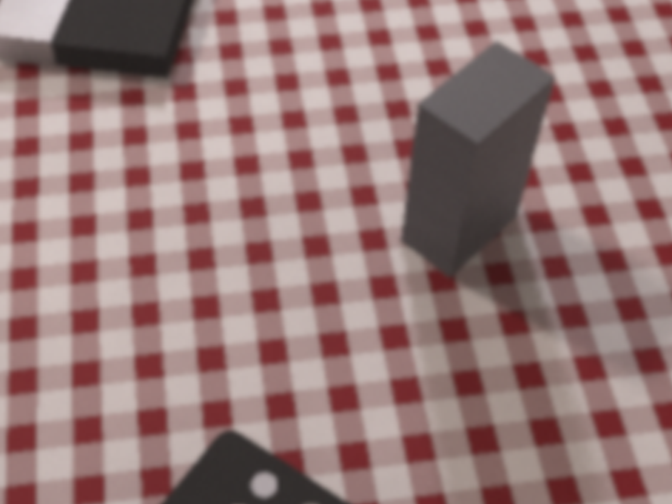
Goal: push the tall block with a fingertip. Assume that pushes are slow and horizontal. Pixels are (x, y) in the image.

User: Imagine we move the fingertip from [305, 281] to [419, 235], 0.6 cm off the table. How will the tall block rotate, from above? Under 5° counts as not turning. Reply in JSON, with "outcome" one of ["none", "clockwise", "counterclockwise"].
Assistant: {"outcome": "none"}
